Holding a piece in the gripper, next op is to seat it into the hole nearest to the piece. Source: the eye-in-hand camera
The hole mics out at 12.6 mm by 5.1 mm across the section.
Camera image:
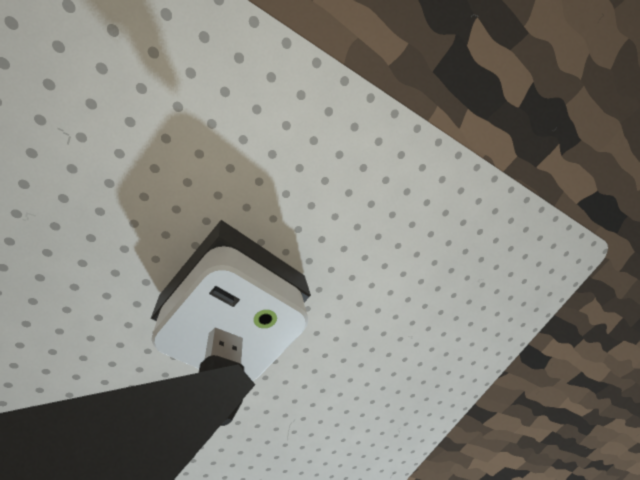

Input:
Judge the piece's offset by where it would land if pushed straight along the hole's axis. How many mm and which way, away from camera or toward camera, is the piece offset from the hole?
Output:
2.9 mm away from the camera.
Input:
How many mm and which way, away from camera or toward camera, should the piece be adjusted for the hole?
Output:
2.9 mm toward the camera.
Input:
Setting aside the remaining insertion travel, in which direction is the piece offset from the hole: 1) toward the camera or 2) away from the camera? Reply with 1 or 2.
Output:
2
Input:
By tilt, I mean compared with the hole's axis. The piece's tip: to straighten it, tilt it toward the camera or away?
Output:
Away, by 13.8°.
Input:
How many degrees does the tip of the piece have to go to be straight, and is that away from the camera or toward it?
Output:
13.8°, away from the camera
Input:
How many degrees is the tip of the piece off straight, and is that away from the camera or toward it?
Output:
13.8°, toward the camera
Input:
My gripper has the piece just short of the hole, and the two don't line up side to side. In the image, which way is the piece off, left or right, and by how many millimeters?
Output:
Right, 1.5 mm
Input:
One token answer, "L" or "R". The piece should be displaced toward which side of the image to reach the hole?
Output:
L
